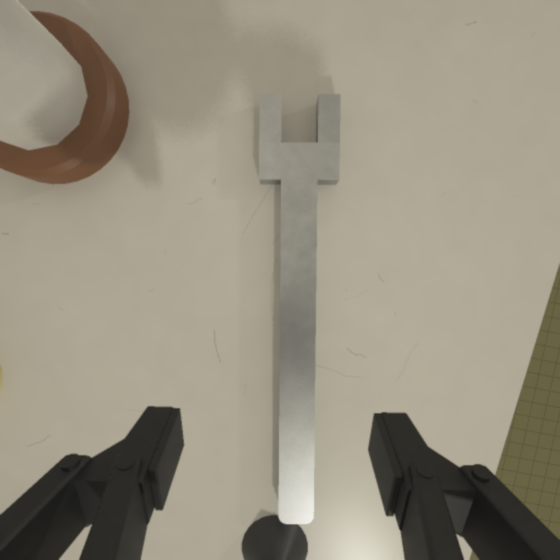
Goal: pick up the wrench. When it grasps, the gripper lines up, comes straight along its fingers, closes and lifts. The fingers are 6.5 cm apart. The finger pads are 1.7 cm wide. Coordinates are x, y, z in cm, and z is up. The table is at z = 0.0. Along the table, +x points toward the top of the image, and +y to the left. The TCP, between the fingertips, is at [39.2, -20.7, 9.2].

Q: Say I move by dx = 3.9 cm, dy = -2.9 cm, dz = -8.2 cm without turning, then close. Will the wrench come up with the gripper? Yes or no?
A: Yes
